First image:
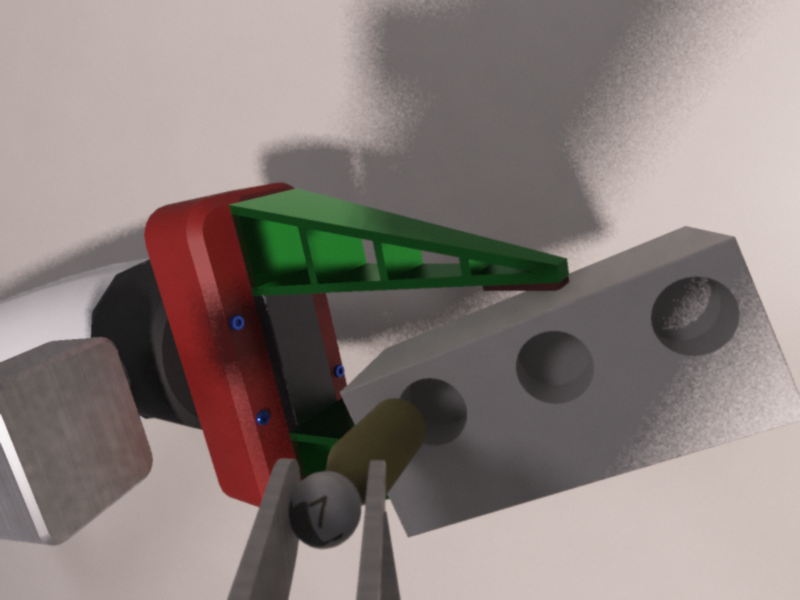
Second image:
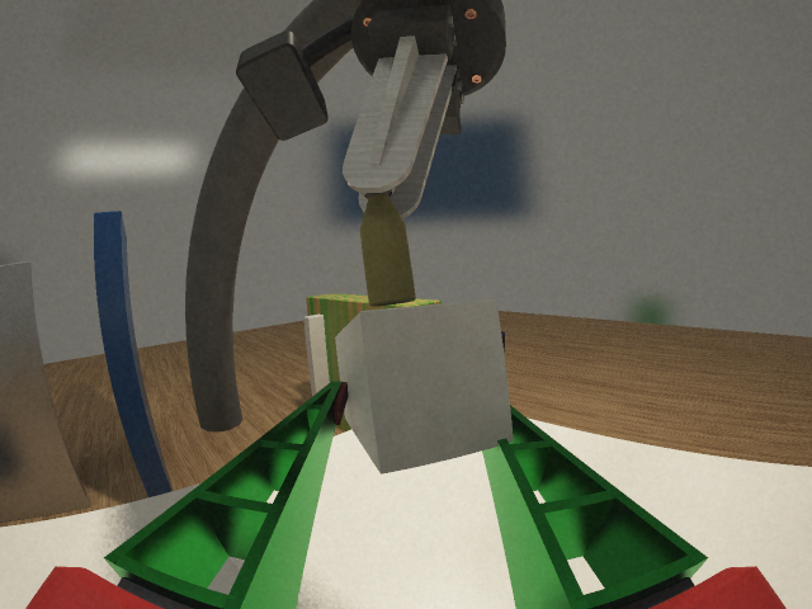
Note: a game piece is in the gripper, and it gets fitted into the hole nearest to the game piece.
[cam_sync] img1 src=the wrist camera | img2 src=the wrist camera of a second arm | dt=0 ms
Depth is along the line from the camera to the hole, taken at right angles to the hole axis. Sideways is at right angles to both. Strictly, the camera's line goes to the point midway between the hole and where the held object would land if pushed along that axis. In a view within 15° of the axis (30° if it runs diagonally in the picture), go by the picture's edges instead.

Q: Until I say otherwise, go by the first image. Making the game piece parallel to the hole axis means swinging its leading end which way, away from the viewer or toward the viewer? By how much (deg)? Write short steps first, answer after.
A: Leading end at (398, 426)
30 mm back along its center line: (340, 491)
If it were straight, that would be at (355, 494)
The difference has a component of 6.6 px away from the viewer
At about 5.2 px/mm, that's 6.6 / 5.2 = 1.3 mm
Its back end leans asin(1.3 / 30) = 2° that way, so its leading end points toward the viewer
So: Away, 2°
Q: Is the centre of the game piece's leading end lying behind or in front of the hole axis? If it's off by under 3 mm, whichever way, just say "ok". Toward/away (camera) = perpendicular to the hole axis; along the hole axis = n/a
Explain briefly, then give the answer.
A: The first image: leading end at (398, 426), hole at (431, 412)
The second image: leading end at (392, 303), hole at (389, 316)
Let g be the gap along the axis, d the offset away from the first image's camera, and s the offset to the right in the first image
s ≈ -4.7 mm
In the first image it looks 6.1 mm out along the axis: 0.4 g + 0.92 d + 0.04 s = 6.1
In the second image it looks 3.4 mm out along the axis: 0.99 g + 0.07 d - 0.08 s = 3.4
Solving: g = 2.7 mm, d = 5.7 mm
So: Behind
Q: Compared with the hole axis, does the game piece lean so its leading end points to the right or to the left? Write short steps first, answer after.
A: Leading end at (398, 426)
30 mm back along its center line: (340, 491)
If it were straight, that would be at (355, 494)
The difference has a component of 14.4 px to the left
At about 5.97 px/mm, that's 14.4 / 5.97 = 2.4 mm
Its back end leans asin(2.4 / 30) = 5° that way, so its leading end points to the right
So: Right
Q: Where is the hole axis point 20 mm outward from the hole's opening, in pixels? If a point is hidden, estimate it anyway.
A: (412, 450)
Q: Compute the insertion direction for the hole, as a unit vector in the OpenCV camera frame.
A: [0.24, -0.18, 0.95]
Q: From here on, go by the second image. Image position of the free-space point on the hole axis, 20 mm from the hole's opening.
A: (381, 251)
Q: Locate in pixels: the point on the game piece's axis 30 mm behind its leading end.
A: (379, 200)
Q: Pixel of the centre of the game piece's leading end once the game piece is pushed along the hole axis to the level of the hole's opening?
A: (393, 313)
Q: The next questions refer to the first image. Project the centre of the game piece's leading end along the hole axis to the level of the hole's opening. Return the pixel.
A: (401, 421)
